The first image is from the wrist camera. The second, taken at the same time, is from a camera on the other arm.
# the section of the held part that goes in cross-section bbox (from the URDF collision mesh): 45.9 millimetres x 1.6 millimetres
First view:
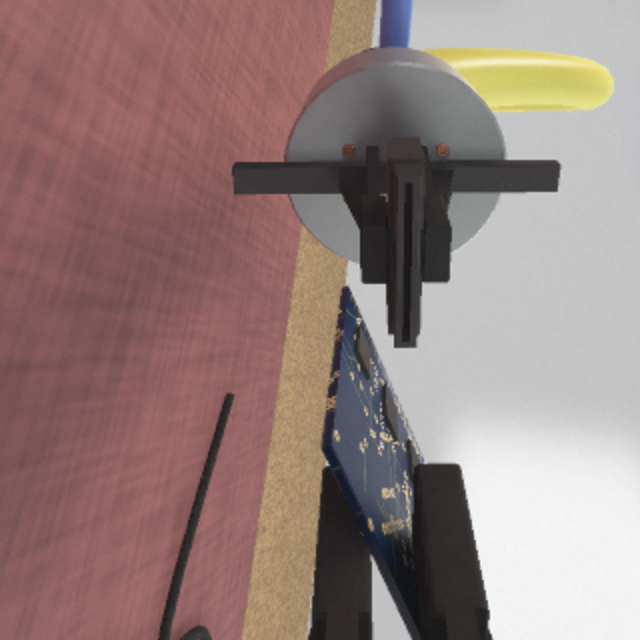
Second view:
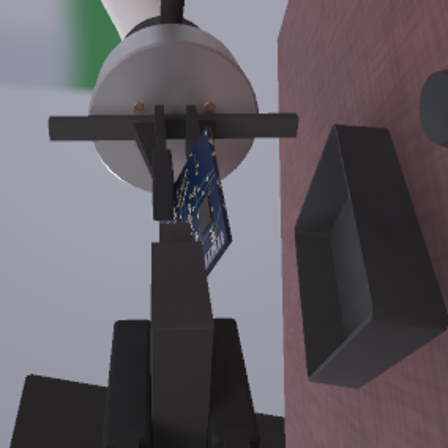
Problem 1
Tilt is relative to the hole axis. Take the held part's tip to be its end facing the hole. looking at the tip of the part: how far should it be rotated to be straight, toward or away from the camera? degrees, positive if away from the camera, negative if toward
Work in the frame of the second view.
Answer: -9°
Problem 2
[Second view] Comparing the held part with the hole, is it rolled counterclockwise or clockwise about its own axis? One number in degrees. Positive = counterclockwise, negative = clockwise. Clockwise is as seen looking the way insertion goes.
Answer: 22
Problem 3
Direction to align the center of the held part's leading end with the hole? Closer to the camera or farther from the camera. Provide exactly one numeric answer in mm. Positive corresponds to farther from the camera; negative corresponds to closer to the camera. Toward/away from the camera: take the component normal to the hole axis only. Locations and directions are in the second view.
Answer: -16
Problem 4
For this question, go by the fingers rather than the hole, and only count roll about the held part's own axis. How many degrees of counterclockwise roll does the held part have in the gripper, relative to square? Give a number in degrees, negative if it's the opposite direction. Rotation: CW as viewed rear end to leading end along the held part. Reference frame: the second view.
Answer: 21
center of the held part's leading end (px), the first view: (383, 374)
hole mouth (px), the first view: (407, 267)
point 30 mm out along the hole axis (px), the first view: (417, 350)
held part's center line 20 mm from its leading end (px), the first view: (386, 437)
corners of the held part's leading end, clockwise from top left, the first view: (342, 288), (349, 286), (422, 454), (416, 456)
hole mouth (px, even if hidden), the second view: (173, 316)
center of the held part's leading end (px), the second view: (193, 293)
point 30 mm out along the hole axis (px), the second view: (168, 222)
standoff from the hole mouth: 20 mm
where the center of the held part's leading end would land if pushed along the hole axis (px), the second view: (200, 366)
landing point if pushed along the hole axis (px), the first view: (381, 318)
